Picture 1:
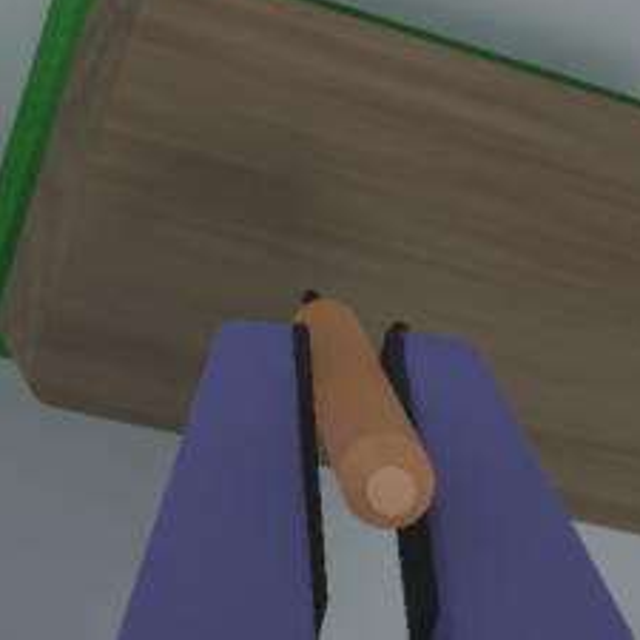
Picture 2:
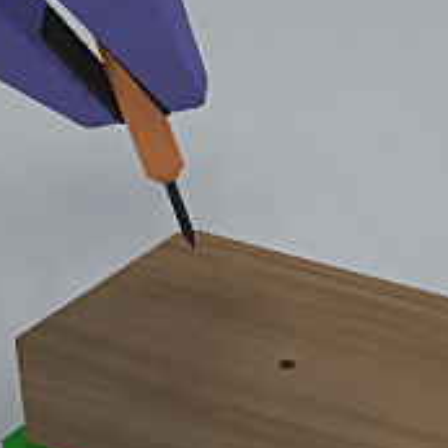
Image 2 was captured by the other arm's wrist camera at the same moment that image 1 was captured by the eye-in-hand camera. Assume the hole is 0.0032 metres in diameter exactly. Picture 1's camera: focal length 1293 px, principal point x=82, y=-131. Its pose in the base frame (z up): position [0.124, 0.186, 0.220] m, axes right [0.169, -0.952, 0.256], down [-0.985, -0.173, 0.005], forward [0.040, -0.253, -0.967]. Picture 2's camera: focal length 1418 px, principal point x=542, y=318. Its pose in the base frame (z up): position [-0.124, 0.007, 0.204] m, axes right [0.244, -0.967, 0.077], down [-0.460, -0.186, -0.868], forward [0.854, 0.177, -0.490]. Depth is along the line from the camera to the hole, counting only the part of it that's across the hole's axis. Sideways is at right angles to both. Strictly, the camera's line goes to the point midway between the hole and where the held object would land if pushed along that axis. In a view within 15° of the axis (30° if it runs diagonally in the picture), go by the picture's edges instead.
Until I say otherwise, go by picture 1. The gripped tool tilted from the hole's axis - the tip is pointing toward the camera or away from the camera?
away

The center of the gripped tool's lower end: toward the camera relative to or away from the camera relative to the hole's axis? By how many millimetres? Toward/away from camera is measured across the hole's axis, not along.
toward, 23.0 mm

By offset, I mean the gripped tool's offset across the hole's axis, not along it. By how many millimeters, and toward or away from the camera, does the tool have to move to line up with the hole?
23.0 mm away from the camera.
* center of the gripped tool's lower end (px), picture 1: x=308, y=291
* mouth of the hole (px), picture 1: x=399, y=334
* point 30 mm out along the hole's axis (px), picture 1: x=538, y=433
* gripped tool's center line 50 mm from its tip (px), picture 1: x=385, y=477
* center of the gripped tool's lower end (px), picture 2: x=194, y=248
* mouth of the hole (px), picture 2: x=287, y=364
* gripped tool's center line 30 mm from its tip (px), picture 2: x=136, y=92
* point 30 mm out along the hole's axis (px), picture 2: x=285, y=212
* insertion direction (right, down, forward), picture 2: [-0.08, 0.87, 0.49]
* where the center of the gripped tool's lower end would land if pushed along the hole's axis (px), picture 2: x=197, y=320
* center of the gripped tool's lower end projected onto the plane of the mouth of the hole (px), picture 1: x=257, y=253
